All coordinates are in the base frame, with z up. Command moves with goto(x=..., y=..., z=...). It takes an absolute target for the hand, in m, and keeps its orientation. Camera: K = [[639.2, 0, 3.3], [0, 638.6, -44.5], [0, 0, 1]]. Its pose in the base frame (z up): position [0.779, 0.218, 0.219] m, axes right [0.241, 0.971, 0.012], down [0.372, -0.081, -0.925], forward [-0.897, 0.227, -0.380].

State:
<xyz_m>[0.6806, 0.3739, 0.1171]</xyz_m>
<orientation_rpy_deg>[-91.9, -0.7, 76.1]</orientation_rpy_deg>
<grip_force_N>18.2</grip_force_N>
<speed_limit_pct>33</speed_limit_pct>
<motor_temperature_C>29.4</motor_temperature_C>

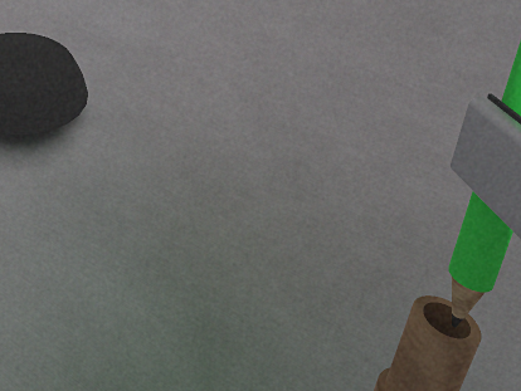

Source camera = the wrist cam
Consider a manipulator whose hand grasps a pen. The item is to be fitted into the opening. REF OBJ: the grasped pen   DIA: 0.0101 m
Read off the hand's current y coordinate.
0.3739
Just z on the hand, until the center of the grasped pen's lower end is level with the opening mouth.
goto(x=0.6806, y=0.3739, z=0.1160)
